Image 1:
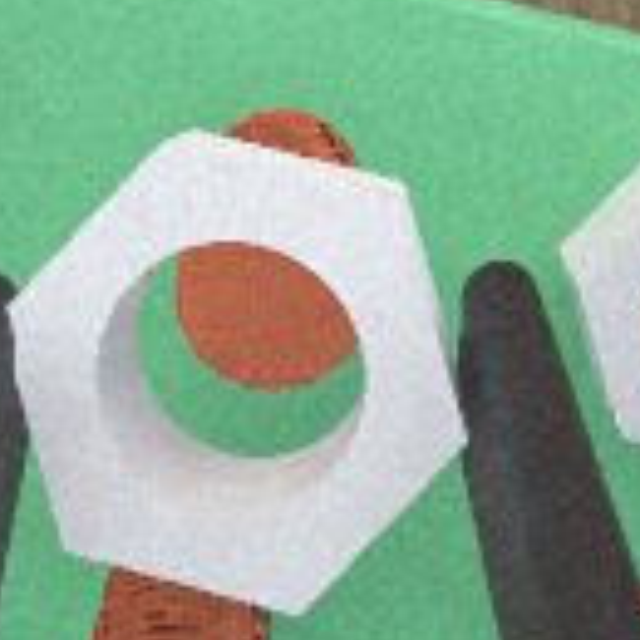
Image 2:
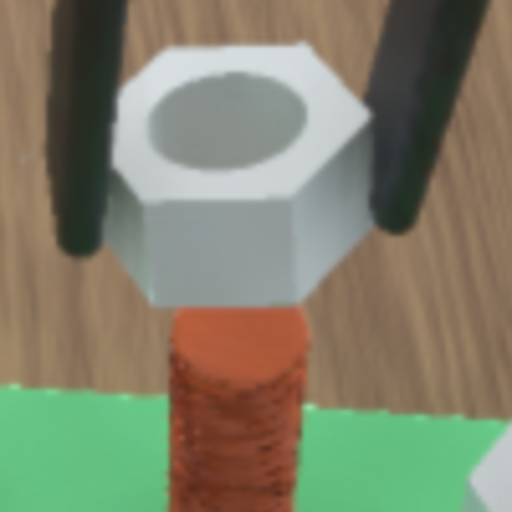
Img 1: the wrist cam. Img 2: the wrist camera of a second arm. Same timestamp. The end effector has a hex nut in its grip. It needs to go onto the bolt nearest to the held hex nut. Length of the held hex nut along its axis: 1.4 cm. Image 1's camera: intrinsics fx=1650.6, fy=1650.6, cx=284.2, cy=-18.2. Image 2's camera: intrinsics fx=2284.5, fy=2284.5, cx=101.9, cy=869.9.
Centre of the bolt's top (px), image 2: (240, 331)
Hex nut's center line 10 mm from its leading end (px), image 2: (228, 150)
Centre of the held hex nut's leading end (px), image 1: (255, 336)
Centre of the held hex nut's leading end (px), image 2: (235, 230)
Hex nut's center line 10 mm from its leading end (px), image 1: (237, 365)
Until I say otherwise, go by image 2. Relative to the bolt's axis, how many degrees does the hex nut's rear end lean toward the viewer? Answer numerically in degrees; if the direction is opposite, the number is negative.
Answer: -8
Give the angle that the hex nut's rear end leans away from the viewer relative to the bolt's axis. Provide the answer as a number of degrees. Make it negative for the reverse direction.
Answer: 8
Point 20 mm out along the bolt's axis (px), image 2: (247, 197)
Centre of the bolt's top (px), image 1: (272, 297)
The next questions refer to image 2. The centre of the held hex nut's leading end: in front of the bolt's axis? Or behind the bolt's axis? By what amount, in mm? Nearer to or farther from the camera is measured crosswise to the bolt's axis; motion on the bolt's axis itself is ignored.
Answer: Behind, 1 mm
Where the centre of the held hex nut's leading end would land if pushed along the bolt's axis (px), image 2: (230, 320)
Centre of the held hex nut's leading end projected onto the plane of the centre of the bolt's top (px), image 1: (261, 276)
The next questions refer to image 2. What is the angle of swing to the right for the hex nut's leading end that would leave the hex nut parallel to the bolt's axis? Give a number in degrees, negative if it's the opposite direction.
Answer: -6
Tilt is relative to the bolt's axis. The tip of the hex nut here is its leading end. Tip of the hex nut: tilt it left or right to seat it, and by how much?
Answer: Left by 6°
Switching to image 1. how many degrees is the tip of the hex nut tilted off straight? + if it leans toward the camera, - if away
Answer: -8°
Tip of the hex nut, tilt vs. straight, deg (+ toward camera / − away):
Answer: -8°
